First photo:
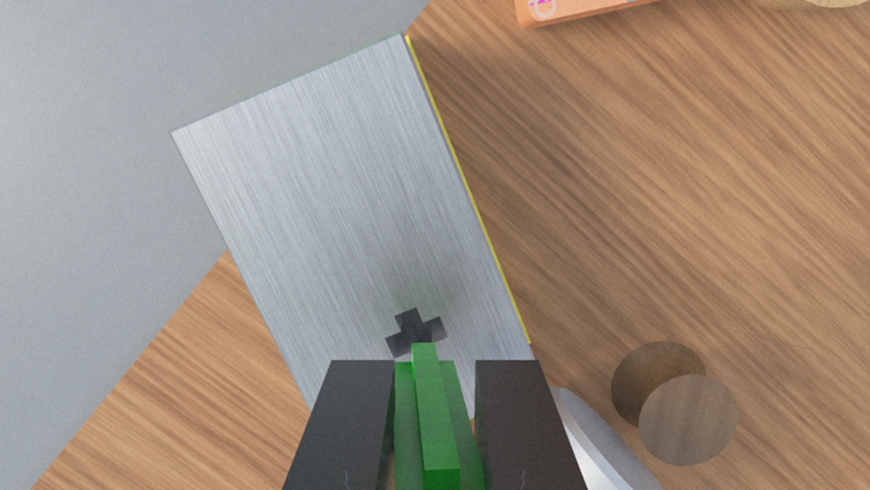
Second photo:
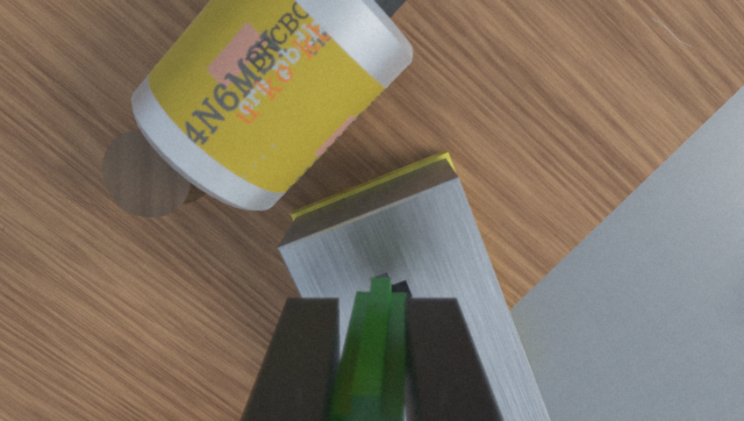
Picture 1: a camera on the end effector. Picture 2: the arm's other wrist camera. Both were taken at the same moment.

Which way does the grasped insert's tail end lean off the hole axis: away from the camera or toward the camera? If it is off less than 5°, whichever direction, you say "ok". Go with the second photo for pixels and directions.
ok

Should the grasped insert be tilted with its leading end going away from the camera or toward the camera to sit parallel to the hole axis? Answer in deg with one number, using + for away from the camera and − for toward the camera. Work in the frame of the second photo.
1

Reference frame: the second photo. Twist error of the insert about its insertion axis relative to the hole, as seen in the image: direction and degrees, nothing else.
clockwise 22°

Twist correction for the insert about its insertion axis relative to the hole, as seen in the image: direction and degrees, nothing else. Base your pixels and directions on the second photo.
counterclockwise 22°

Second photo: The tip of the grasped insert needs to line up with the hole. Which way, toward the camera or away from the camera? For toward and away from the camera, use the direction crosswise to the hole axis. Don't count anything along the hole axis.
away

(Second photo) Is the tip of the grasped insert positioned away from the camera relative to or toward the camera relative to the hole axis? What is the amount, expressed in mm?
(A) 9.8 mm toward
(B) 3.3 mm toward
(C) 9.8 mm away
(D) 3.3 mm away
B

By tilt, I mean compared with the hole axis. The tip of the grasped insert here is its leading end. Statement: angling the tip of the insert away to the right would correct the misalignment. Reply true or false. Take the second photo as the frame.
false

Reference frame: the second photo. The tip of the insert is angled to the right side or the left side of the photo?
It is angled to the right side.
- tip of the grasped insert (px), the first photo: (423,371)
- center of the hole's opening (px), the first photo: (416,337)
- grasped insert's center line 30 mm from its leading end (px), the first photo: (434,452)
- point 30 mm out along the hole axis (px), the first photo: (416,405)
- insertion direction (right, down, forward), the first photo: [-0.03, -0.23, 0.97]
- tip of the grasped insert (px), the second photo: (381,300)
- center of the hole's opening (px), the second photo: (386,296)
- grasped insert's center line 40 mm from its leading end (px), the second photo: (367,411)
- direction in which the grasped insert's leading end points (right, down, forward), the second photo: [0.07, -0.27, 0.96]
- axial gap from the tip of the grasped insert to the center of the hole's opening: 9.6 mm
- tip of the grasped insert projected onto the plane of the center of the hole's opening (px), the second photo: (381,284)
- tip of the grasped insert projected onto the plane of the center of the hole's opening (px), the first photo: (422,352)
